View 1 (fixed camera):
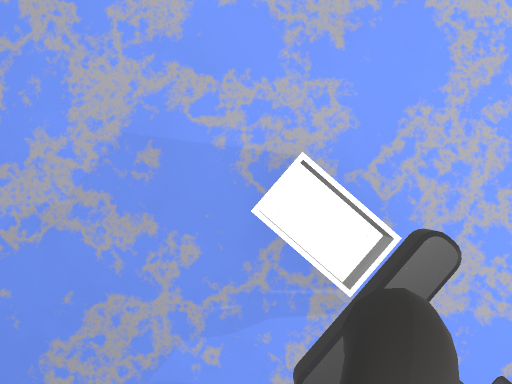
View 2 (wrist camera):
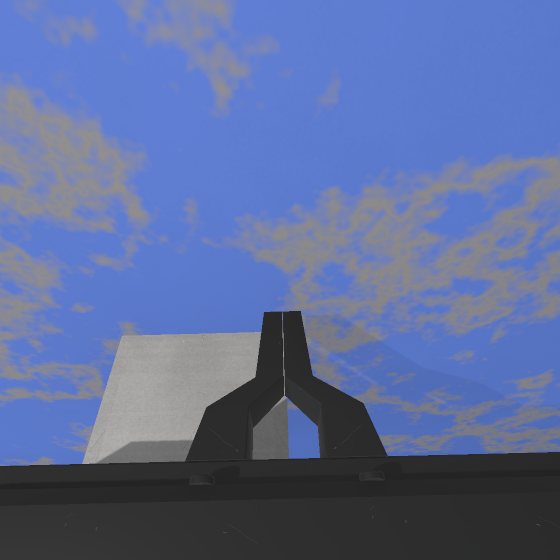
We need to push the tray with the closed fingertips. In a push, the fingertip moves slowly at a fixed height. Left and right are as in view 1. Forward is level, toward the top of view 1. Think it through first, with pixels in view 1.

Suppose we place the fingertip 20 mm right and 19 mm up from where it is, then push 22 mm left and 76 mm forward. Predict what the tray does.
Center of mass: [322, 223]
Path: [389, 307] to [361, 209]
Looking along the push, its line passes 31 mm right of the center of mass.
Pushing on the right turns it counterclockwise.
Answer: It slides, and turns counterclockwise by about 20° (seen from above).
